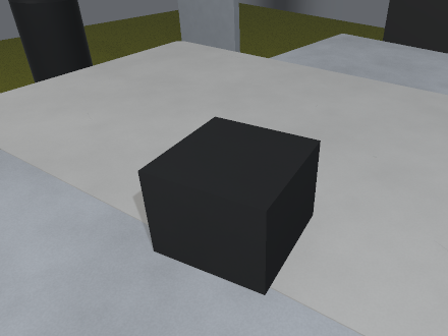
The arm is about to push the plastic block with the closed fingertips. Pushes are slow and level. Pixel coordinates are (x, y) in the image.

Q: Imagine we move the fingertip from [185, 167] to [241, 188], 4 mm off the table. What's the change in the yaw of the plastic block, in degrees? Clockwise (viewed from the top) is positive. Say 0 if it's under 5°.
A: 37

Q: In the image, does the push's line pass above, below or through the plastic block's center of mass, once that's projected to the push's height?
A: Above it

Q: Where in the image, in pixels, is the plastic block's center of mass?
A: [237, 195]

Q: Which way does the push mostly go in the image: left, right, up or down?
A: right
